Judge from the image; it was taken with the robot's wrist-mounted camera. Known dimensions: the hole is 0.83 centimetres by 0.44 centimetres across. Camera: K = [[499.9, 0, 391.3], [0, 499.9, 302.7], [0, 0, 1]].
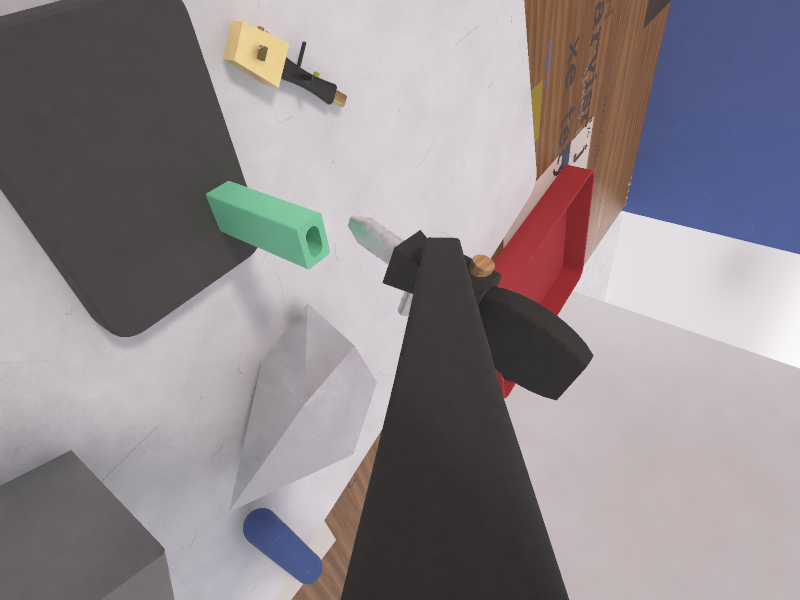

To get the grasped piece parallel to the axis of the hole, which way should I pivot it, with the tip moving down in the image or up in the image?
down

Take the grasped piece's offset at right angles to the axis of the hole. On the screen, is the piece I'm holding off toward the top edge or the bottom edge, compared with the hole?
top

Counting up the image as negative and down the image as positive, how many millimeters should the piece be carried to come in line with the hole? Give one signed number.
+7.9 mm

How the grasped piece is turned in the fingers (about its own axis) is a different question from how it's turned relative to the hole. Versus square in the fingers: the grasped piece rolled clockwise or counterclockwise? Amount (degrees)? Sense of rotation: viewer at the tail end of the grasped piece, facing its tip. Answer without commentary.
0°

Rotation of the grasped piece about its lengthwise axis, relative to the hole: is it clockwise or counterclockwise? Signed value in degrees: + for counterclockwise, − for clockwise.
-9

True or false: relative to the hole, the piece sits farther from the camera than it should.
True

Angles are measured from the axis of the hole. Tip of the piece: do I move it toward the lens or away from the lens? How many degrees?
Away from the lens, 13°

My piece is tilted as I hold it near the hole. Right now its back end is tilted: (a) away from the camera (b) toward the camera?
a
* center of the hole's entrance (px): (314, 241)
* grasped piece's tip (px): (350, 221)
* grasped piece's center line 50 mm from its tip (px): (517, 338)
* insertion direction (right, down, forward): [-0.79, -0.34, 0.51]
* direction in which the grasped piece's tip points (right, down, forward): [-0.77, -0.57, 0.27]
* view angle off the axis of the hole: 49°
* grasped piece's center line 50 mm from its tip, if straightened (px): (536, 285)
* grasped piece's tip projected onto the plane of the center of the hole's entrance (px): (343, 218)
